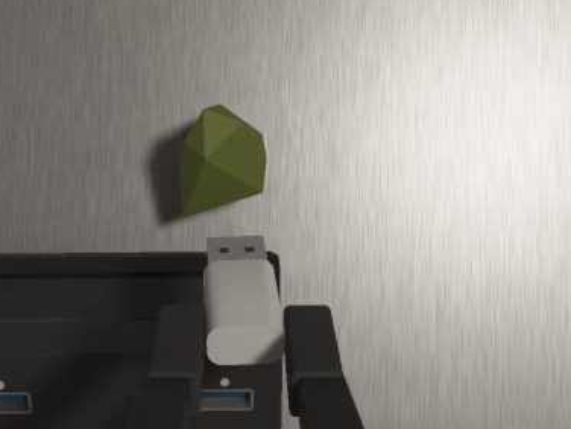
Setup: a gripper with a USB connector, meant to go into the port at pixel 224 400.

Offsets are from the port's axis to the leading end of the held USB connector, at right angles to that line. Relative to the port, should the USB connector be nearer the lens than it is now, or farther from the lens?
Farther
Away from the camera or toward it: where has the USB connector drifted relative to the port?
Toward it
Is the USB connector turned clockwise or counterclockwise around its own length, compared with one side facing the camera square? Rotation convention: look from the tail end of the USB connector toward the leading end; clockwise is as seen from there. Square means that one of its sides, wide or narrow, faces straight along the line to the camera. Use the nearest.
Clockwise
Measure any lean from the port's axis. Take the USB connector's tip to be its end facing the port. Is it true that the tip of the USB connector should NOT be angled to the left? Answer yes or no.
yes
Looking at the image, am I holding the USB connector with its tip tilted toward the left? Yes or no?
Yes
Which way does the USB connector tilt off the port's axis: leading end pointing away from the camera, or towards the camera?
Towards
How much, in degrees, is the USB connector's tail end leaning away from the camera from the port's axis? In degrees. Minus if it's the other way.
5
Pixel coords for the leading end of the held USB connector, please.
[235, 244]
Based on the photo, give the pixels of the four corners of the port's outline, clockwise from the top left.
[198, 391], [250, 391], [250, 408], [199, 408]
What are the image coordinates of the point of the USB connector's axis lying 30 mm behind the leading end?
[244, 332]
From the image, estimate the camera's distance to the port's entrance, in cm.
21.4 cm
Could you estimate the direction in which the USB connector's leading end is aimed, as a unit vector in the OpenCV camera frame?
[-0.07, -0.47, 0.88]
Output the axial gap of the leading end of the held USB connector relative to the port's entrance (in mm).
5.7 mm
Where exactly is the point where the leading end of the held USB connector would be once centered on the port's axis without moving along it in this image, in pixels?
[224, 415]
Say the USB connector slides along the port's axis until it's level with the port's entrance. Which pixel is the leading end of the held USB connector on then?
[234, 233]
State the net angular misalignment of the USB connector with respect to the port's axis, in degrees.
6°
